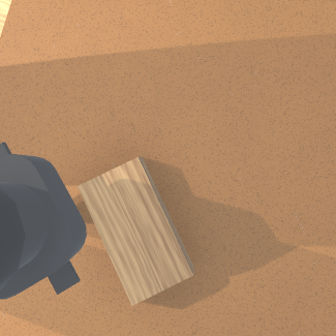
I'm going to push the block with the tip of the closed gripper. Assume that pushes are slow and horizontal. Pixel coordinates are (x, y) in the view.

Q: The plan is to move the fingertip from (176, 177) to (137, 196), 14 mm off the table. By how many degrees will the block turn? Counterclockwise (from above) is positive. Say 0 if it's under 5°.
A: 21

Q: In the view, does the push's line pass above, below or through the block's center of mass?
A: Above it

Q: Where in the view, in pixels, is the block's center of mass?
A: (137, 227)

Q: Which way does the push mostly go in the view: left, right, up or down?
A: left
